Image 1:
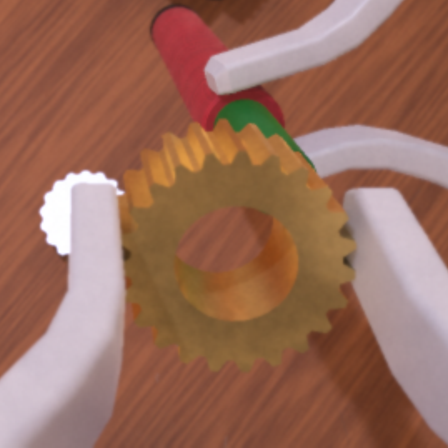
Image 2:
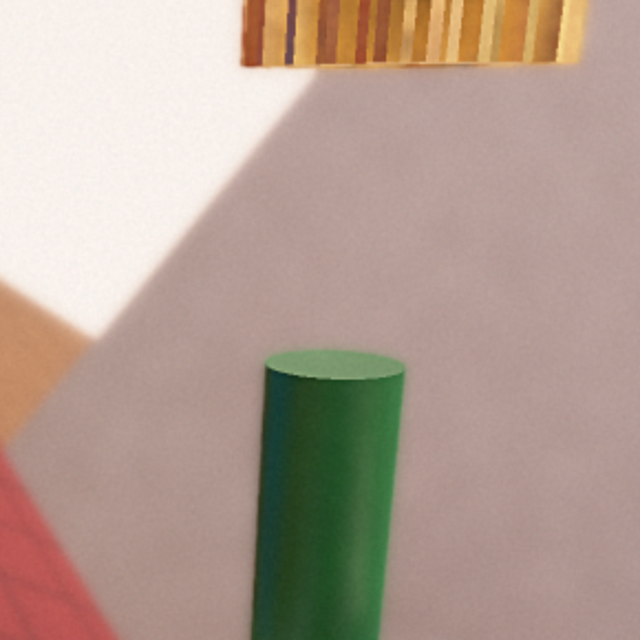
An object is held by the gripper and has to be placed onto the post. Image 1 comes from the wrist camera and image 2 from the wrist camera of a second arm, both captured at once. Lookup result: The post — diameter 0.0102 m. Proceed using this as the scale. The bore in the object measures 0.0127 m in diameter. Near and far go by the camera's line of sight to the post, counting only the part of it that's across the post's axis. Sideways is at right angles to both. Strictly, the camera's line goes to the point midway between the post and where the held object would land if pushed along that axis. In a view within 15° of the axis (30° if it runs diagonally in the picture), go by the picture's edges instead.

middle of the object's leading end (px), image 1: [217, 221]
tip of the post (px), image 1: [280, 181]
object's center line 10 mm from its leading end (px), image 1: [233, 258]
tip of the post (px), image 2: [334, 363]
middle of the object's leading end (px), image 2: [403, 66]
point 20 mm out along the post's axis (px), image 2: [356, 66]
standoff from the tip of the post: 20.2 mm
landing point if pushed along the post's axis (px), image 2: [379, 333]
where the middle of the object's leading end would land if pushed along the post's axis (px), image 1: [193, 164]
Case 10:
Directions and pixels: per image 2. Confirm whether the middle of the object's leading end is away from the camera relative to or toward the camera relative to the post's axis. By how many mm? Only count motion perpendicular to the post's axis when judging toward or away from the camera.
away, 12.0 mm
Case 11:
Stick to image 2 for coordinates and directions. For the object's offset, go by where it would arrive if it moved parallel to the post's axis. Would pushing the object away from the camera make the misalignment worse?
Yes
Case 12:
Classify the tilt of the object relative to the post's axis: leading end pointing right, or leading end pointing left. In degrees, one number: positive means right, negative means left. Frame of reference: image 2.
0
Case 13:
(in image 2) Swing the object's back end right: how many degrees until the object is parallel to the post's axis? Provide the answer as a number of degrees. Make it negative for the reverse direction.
0
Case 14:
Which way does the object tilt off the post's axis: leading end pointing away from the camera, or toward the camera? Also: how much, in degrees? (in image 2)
0°
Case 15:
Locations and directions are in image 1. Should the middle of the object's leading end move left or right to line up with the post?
right
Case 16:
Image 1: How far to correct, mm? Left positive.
-9.3 mm
